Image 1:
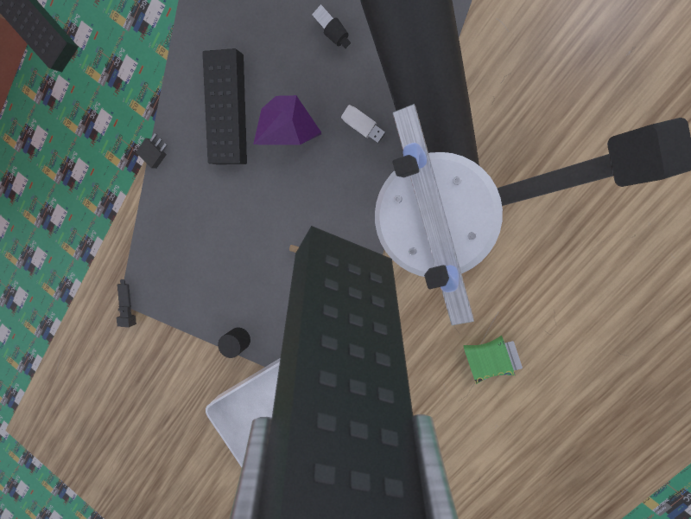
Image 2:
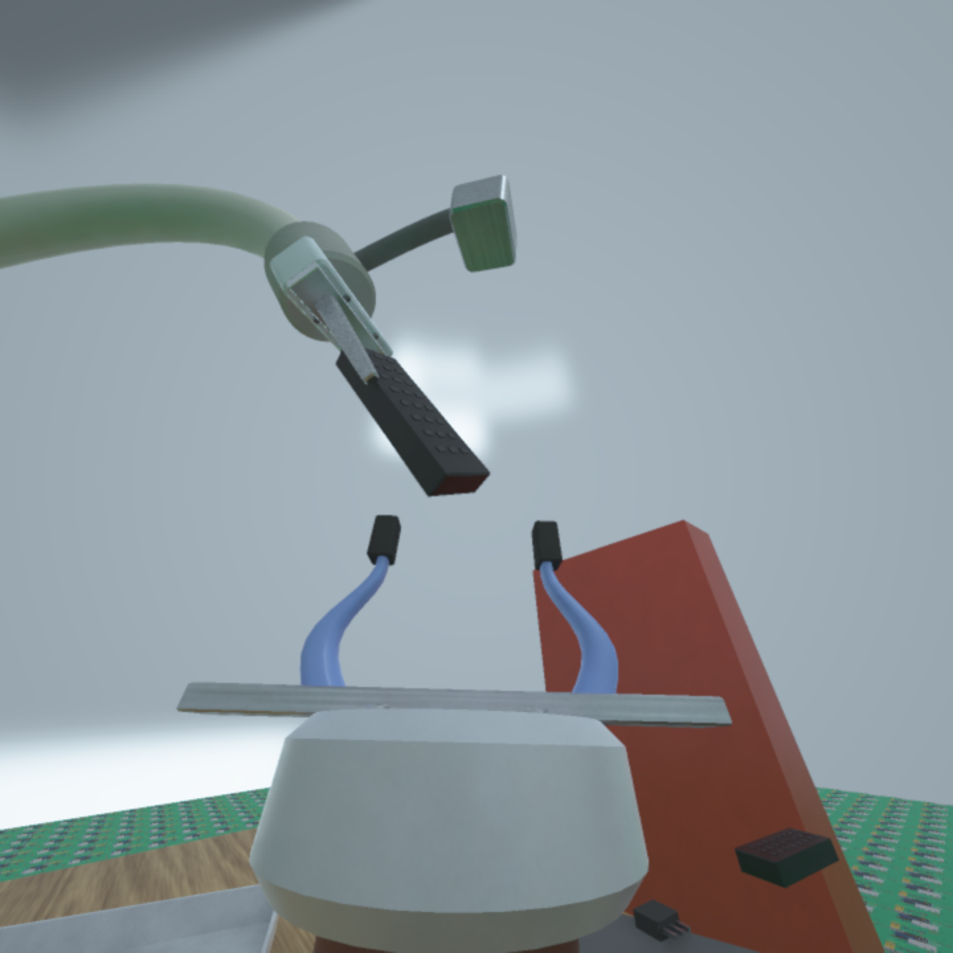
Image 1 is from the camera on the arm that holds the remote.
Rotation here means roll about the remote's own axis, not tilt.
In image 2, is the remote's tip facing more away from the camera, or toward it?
Toward
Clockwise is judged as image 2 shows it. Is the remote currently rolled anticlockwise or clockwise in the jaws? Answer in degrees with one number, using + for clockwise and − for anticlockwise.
-27.6
